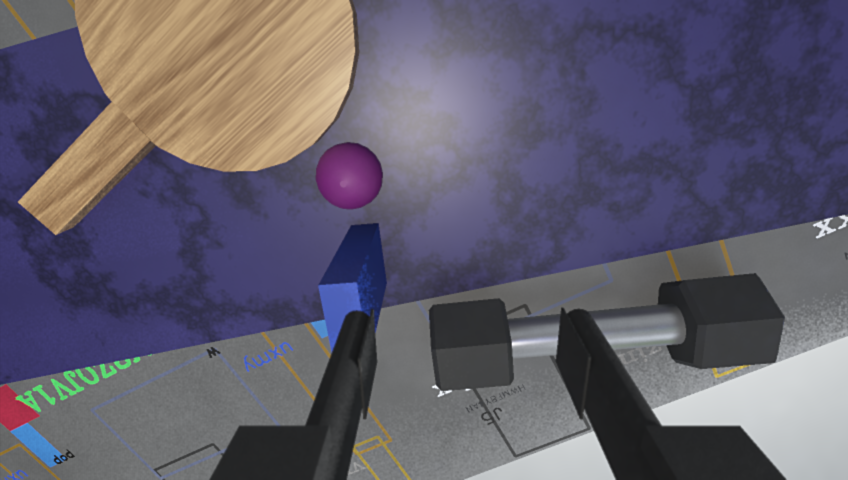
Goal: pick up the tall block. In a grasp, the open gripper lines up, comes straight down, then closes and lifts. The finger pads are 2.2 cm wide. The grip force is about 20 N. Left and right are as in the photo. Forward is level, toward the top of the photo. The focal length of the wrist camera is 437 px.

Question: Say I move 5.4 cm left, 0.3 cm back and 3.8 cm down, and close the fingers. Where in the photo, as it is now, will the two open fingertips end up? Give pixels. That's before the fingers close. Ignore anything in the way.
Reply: (262, 291) and (407, 289)

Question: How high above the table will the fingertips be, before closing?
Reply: 8.6 cm

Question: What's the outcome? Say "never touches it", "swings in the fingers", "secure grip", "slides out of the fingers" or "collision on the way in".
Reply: never touches it

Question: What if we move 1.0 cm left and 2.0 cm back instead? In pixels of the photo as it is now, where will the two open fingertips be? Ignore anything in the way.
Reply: (350, 383) and (523, 382)

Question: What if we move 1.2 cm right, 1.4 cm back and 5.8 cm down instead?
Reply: (416, 293) and (548, 292)

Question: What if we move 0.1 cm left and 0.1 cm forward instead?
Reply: (371, 334) and (554, 333)

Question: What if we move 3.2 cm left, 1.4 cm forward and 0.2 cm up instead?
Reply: (278, 303) and (467, 302)
